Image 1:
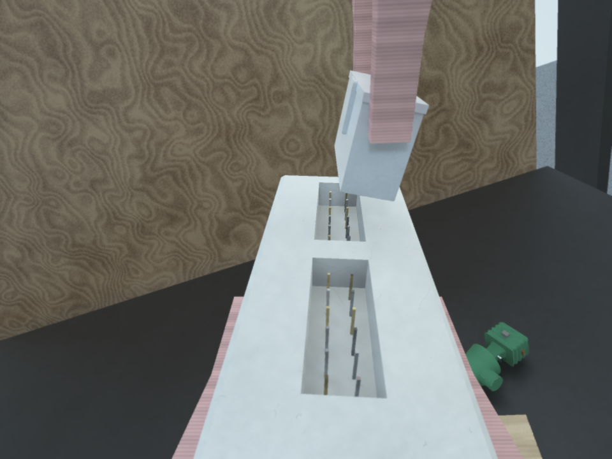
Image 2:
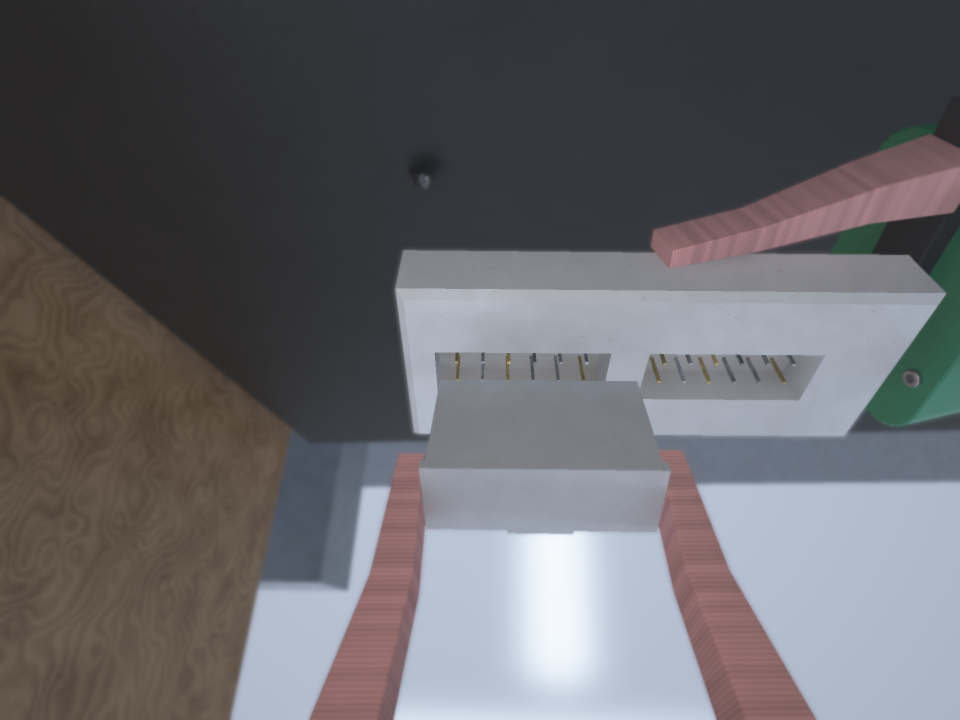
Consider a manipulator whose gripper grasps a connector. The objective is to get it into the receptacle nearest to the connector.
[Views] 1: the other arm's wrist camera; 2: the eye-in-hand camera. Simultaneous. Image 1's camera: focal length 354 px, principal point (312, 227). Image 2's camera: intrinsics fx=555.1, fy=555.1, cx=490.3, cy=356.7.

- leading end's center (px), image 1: (359, 170)
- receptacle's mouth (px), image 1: (339, 207)
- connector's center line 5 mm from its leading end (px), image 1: (363, 154)
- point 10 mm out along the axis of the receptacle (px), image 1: (340, 180)
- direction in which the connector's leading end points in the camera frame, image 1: [-0.18, 0.85, 0.50]
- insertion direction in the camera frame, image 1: [-0.01, 0.85, 0.53]
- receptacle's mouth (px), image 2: (521, 376)
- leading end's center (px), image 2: (536, 408)
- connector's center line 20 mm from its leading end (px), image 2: (540, 479)
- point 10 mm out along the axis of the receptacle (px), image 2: (523, 409)
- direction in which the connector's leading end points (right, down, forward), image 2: [0.03, -0.55, 0.83]
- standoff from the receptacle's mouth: 14.6 mm
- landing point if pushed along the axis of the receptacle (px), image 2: (532, 359)
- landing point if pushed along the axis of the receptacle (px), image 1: (356, 211)
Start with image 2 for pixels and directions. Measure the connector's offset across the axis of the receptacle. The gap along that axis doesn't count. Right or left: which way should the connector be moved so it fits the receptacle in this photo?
left
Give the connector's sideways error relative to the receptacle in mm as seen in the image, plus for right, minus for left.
+2.9 mm
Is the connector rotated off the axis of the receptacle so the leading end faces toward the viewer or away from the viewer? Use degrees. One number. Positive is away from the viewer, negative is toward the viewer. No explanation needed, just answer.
10
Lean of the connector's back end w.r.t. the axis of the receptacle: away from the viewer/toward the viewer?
toward
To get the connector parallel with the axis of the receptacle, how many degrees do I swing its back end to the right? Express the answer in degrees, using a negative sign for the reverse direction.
1
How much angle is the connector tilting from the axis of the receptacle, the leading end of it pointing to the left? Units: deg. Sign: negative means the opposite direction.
-1
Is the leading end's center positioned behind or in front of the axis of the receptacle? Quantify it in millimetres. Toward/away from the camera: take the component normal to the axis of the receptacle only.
in front, 5.3 mm
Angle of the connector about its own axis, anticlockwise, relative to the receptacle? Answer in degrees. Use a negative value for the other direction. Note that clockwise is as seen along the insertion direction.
2
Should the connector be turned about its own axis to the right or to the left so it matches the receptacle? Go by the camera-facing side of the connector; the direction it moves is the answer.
right
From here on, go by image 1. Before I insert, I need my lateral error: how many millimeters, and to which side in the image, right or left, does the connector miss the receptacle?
5.7 mm, right
